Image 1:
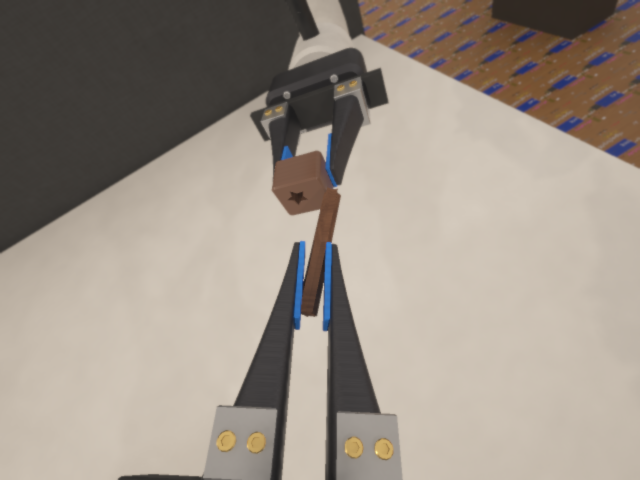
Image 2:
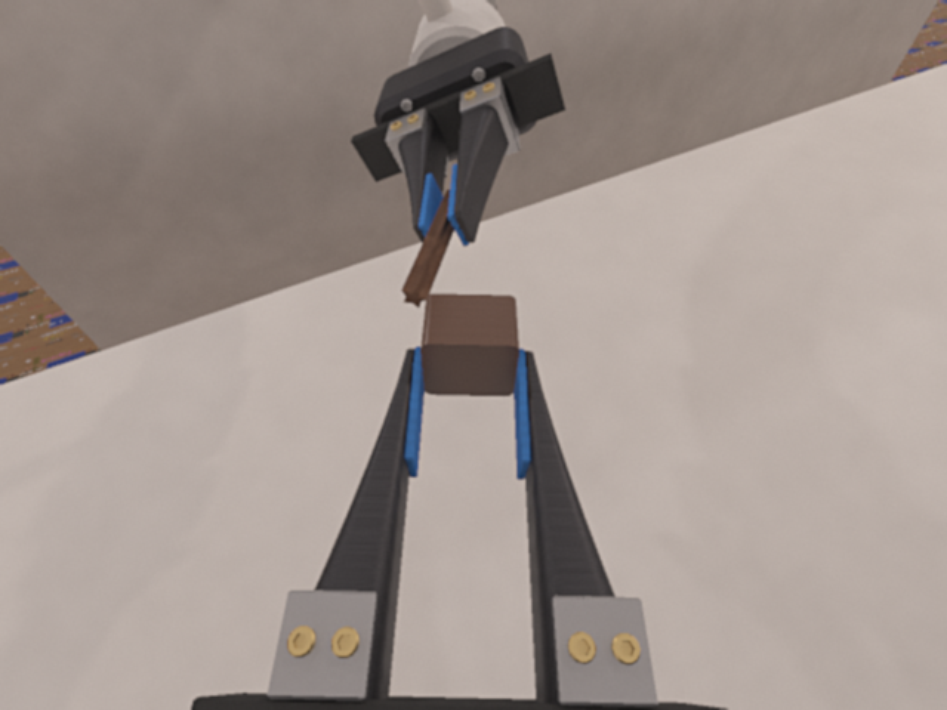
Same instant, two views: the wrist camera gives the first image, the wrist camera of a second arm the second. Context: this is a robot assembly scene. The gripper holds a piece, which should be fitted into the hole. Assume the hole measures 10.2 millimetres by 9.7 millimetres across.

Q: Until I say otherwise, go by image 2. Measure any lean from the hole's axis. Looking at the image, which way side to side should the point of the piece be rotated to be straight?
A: Right
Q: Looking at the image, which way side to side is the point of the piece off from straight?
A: Left
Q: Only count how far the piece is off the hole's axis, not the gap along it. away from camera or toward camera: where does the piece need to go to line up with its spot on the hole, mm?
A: away from camera, 1.3 mm
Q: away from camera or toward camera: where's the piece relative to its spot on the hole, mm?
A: toward camera, 1.3 mm
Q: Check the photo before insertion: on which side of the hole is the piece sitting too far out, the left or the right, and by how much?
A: The left, 19.7 mm
